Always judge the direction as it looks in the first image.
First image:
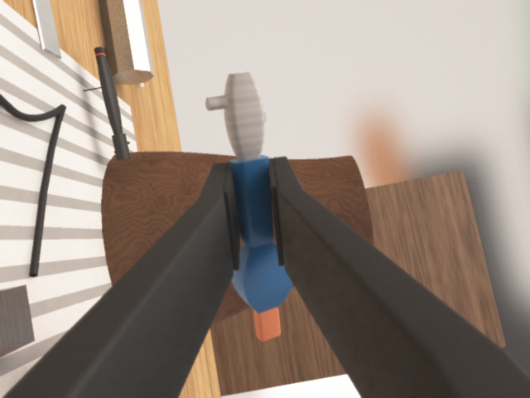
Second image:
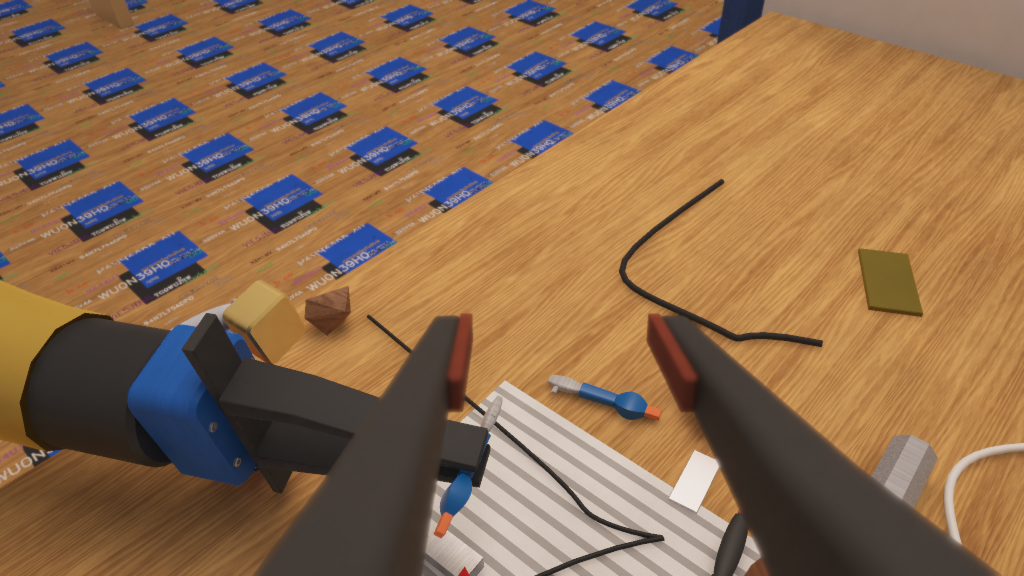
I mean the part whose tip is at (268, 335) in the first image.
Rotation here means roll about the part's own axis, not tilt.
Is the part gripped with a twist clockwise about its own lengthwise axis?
No
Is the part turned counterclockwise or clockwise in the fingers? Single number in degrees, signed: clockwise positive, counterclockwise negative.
-25
